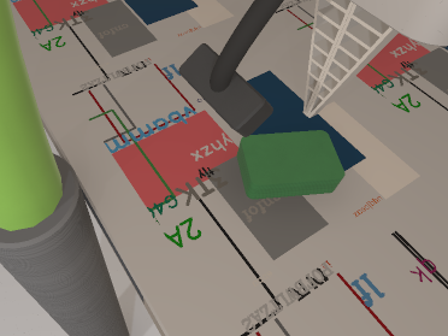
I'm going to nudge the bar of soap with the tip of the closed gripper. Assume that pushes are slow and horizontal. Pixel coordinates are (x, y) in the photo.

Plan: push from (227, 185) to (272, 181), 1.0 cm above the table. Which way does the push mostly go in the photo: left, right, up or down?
right

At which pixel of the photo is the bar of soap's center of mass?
(287, 163)

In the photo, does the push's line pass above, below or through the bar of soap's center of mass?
Below it

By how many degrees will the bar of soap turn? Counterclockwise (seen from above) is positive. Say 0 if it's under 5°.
18
